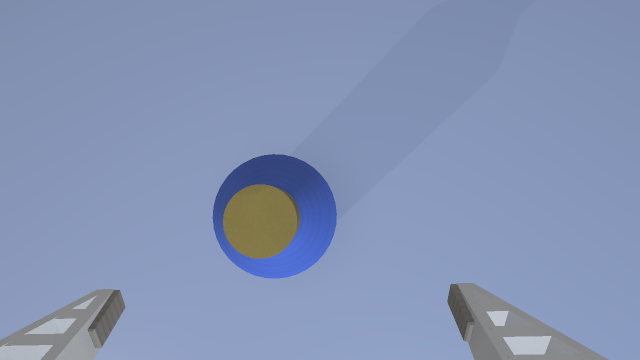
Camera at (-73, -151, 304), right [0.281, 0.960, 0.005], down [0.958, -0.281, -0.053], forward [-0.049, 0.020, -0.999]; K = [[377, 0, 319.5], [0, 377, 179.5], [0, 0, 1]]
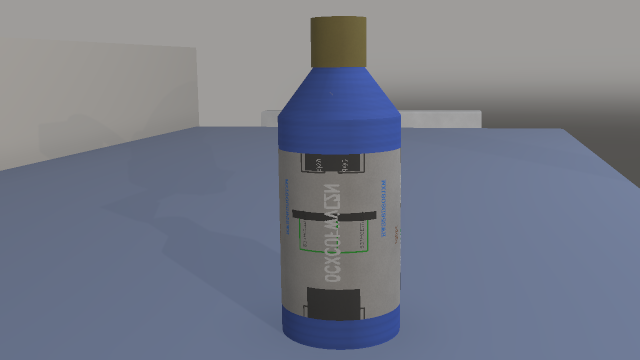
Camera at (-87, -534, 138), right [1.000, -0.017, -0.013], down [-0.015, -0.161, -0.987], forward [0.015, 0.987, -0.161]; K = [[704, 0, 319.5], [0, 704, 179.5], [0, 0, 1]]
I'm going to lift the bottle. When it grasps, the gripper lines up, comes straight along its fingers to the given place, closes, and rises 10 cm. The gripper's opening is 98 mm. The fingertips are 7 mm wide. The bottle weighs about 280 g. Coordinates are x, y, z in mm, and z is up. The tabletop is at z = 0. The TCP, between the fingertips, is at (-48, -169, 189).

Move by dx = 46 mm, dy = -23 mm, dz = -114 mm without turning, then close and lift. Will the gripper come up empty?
Yes
